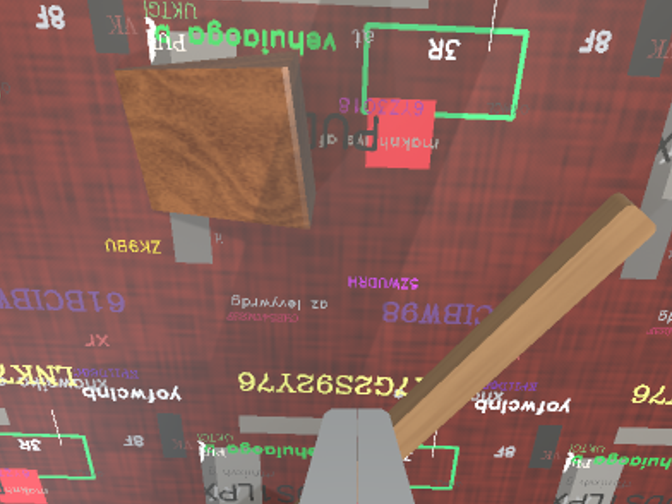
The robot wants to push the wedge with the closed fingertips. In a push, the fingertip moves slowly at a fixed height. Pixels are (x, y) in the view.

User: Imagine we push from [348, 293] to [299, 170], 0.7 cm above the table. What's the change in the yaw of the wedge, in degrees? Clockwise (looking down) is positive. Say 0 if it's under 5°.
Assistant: -7
